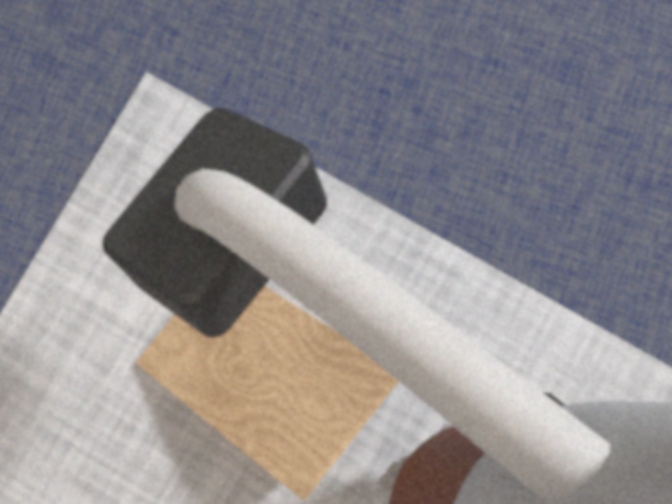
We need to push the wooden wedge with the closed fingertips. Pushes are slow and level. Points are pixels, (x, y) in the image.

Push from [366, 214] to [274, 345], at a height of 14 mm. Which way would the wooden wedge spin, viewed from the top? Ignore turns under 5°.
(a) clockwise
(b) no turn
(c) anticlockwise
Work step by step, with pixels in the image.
In the image, it goes mostly down.
The center of mass is at [278, 387].
The push's line passes left of the center of mass.
Pushing down, left of the center of mass, turns it counterclockwise.
Answer: c
